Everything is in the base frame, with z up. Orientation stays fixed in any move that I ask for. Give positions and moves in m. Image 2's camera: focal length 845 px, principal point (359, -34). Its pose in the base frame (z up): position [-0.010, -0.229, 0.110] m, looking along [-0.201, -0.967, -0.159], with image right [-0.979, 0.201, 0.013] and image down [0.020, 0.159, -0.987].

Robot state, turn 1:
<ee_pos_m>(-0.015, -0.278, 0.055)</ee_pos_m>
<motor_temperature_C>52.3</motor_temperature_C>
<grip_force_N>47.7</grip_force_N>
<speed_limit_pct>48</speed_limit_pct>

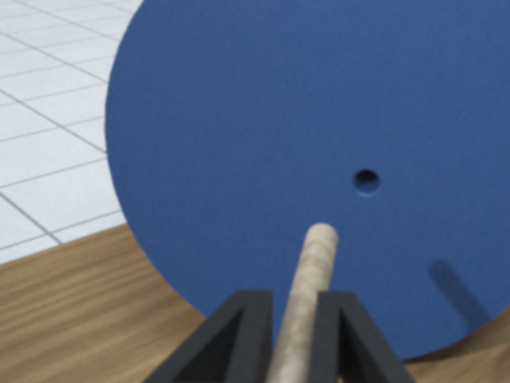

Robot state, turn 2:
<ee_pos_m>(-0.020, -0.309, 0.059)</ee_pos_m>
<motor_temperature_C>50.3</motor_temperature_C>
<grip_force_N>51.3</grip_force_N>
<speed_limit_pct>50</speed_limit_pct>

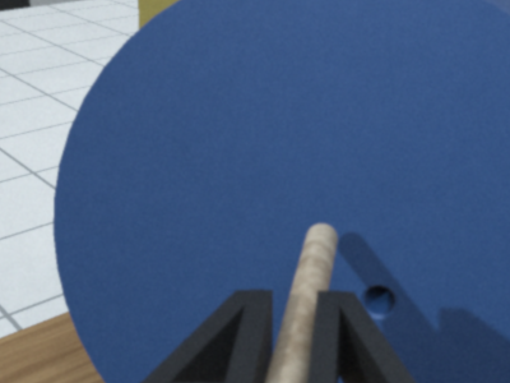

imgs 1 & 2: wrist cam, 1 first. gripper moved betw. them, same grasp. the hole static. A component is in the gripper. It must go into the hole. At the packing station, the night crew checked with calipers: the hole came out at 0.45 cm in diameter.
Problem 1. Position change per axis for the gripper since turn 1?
(-0.005, -0.031, 0.004)
